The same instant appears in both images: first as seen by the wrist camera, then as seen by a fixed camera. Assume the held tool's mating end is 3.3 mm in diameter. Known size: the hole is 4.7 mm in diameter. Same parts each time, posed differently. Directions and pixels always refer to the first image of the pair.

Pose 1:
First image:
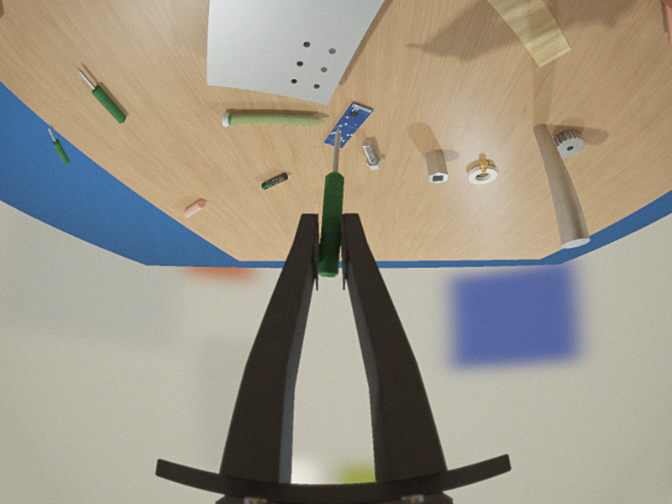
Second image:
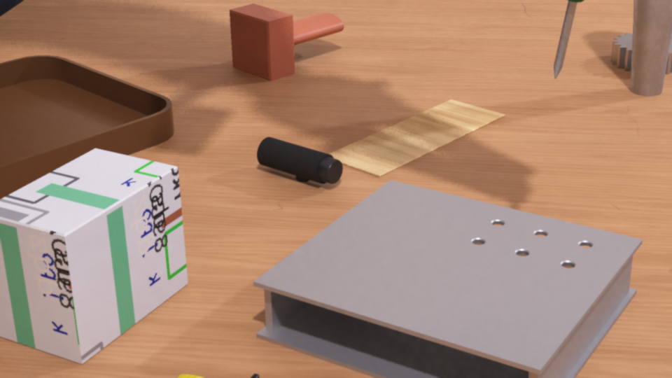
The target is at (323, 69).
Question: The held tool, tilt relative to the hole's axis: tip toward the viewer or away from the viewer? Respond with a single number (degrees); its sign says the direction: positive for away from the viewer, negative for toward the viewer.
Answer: -8.3
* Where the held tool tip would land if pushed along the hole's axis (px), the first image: (339, 71)
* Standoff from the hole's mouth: 58.4 mm

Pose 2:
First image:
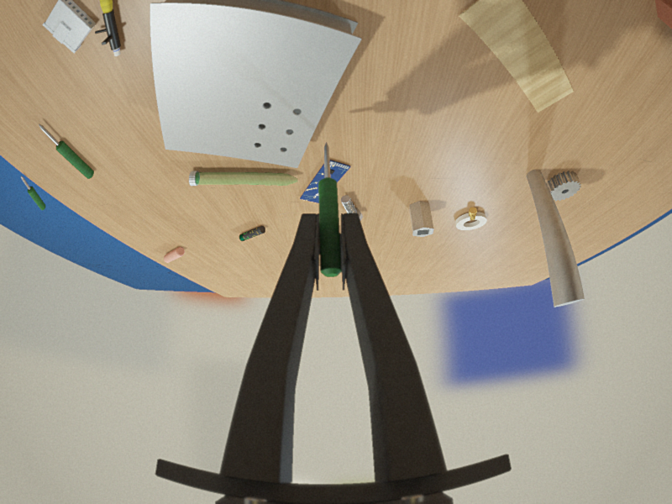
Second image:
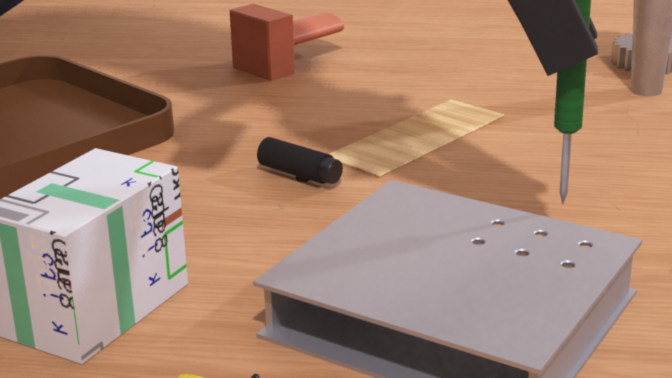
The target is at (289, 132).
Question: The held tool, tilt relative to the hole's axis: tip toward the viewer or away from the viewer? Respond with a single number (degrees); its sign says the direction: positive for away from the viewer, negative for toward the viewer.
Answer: 0.7
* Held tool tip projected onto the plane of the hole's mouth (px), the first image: (326, 139)
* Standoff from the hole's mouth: 2.1 mm
